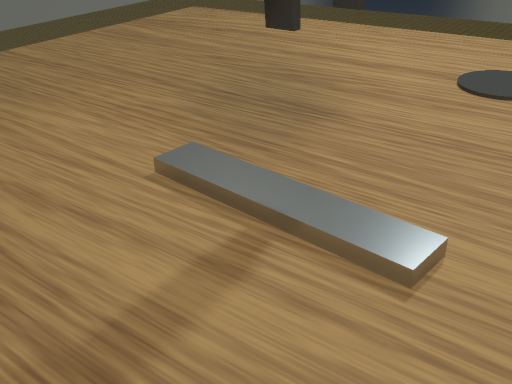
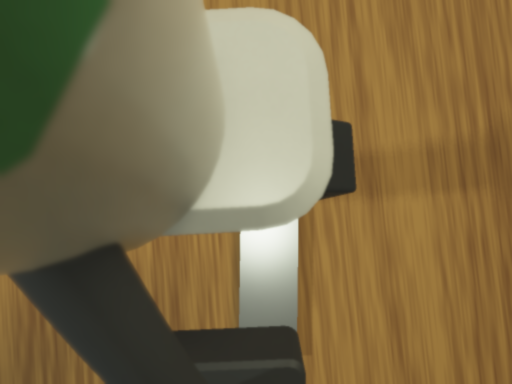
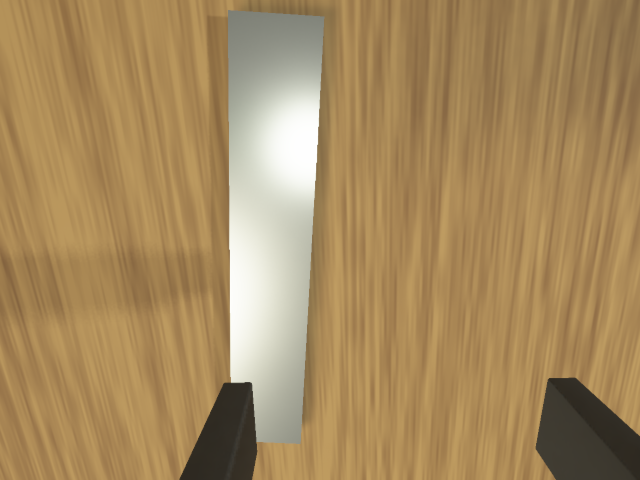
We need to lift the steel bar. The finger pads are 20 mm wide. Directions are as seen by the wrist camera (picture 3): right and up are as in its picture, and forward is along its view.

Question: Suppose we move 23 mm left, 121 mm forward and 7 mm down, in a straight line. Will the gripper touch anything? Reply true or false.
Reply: true

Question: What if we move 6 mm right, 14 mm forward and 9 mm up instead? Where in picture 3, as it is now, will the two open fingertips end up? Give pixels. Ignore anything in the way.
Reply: (286, 362) and (535, 358)

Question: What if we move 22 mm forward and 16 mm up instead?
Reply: (266, 328) and (497, 325)
